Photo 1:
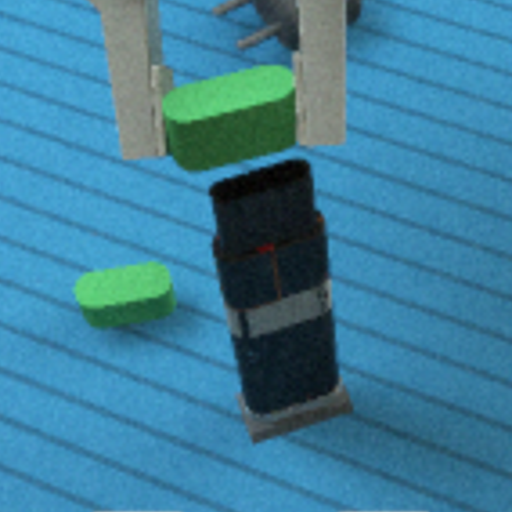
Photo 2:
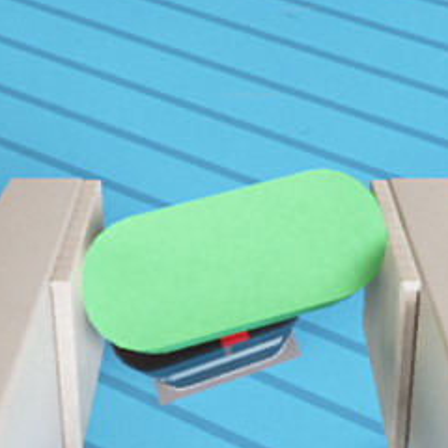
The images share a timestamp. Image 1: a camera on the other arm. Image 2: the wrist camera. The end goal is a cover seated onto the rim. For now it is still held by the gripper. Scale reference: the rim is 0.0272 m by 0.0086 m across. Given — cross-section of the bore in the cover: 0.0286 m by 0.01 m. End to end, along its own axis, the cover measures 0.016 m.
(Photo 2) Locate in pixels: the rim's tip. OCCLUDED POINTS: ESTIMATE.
(202, 287)
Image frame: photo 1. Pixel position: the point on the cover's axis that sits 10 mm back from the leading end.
(232, 112)
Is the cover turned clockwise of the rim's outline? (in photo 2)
Yes.
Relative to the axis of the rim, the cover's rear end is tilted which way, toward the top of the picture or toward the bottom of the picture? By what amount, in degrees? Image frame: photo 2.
down, 2.8°
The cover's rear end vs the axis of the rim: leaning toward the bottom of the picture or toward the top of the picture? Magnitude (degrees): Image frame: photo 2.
down, 2.8°
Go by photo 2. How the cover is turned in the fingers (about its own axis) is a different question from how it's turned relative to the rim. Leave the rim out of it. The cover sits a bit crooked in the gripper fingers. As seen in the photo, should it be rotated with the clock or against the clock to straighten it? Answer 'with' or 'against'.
with
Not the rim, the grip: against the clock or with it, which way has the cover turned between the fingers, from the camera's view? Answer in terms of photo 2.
against
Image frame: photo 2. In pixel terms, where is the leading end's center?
(235, 272)
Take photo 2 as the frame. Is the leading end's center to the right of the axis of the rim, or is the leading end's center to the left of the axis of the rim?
right
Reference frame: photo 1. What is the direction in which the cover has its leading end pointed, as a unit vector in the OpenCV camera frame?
[0.11, 0.63, 0.77]
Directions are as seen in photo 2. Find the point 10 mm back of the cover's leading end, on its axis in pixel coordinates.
(235, 263)
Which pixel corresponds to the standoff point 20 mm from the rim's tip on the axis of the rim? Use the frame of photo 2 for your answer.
(195, 263)
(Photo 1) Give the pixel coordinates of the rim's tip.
(260, 180)
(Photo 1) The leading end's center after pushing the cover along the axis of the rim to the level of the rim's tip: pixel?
(243, 181)
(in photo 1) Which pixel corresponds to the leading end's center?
(237, 144)
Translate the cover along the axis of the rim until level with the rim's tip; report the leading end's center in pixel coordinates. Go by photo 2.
(236, 287)
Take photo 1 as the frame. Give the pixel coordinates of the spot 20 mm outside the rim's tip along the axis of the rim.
(252, 122)
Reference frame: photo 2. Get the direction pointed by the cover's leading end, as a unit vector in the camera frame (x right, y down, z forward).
[0.00, 0.35, 0.94]
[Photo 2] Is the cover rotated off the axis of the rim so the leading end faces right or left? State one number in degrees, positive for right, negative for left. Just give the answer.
-0.5
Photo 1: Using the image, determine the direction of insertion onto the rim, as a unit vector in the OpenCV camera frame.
[0.10, 0.59, 0.80]
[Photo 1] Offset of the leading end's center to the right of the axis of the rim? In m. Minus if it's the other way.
-0.0044
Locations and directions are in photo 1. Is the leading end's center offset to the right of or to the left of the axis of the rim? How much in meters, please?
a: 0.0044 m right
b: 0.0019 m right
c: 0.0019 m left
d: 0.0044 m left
d
